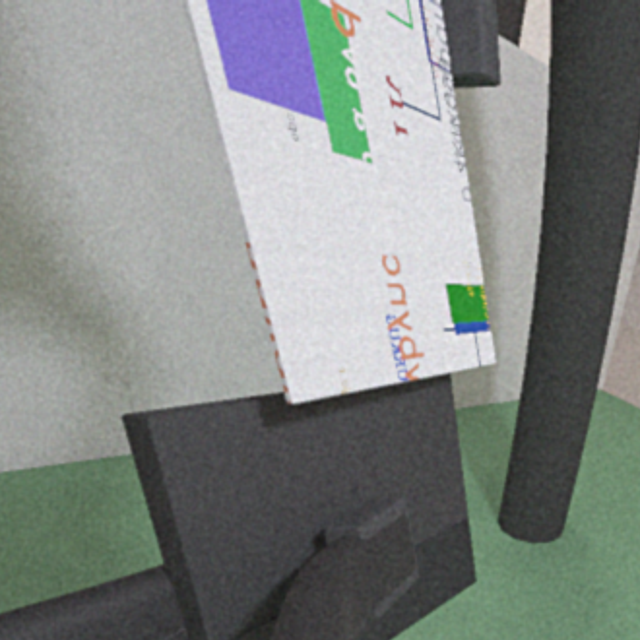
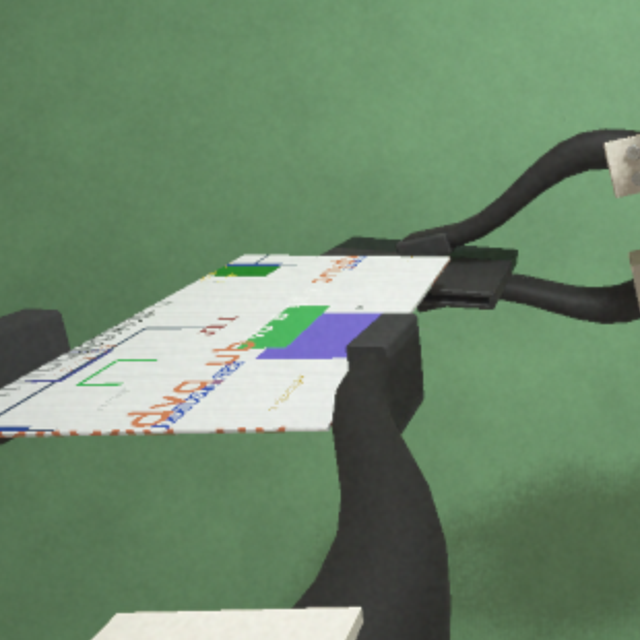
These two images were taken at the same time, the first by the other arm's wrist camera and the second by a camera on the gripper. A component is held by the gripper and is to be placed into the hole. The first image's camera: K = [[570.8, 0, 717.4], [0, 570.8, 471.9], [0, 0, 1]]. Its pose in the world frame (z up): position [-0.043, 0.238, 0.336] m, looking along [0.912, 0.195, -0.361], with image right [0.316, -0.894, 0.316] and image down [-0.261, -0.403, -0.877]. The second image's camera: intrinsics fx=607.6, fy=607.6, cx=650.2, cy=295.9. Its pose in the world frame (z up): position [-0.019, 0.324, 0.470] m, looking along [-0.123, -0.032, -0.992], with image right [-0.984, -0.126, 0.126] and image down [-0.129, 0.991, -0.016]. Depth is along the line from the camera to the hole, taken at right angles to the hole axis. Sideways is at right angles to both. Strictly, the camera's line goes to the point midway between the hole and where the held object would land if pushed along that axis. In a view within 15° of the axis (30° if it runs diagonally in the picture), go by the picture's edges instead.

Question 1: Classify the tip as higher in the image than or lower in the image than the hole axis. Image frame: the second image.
higher
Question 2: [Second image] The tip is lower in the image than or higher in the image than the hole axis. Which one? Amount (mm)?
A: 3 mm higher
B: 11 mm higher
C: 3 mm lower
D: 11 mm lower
B
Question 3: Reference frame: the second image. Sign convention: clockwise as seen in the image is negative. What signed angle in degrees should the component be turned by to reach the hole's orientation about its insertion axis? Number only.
-4
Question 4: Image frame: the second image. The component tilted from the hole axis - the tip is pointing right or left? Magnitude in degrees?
left, 1°
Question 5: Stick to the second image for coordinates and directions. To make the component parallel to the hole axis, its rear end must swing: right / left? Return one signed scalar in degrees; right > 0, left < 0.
-1
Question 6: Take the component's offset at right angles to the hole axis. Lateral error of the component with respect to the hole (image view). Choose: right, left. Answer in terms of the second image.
Left
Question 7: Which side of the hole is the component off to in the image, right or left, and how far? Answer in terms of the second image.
Left, 9 mm
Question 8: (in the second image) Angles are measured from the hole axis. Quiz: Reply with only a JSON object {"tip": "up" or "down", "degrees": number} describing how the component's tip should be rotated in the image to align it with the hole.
{"tip": "down", "degrees": 3}
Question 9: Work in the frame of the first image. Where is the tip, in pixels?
[415, 378]
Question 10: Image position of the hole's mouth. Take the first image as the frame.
[327, 387]
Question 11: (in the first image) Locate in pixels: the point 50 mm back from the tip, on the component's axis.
[357, 80]
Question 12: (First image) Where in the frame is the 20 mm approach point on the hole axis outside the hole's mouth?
[305, 270]
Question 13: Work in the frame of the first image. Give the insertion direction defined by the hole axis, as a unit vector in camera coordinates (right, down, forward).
[0.00, 0.96, 0.28]
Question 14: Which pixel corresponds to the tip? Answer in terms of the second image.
[349, 257]
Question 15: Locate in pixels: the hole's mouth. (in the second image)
[389, 294]
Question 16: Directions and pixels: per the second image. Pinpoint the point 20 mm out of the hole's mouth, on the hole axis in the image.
[362, 319]
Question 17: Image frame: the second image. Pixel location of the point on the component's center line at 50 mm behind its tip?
[257, 331]
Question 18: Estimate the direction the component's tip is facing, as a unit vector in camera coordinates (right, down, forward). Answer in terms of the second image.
[-0.10, -0.35, 0.93]
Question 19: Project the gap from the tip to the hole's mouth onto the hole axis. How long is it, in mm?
1 mm
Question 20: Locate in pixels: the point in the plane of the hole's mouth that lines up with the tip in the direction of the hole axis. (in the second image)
[350, 256]
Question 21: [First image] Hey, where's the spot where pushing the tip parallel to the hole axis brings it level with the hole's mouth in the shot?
[415, 382]
